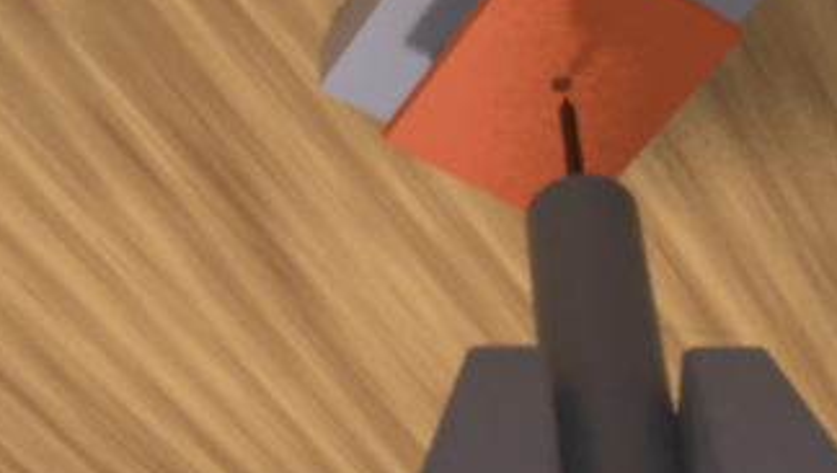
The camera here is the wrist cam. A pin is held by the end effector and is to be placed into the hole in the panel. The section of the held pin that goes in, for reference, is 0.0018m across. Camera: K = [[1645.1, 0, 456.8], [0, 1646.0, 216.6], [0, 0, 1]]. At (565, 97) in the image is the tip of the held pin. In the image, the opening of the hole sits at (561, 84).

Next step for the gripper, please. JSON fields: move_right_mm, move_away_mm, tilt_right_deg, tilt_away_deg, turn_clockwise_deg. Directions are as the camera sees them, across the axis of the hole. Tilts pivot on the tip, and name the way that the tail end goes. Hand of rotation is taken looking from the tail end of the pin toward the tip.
{"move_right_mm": -0.1, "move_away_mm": 0.0, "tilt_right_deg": 0, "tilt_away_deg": 0, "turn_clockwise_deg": 0}
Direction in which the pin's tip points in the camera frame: [-0.03, -0.63, 0.77]
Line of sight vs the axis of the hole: 35°
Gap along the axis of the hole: 2 mm
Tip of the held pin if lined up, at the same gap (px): (563, 97)
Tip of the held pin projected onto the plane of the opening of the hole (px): (563, 84)
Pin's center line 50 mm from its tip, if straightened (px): (617, 464)
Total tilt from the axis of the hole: 0°
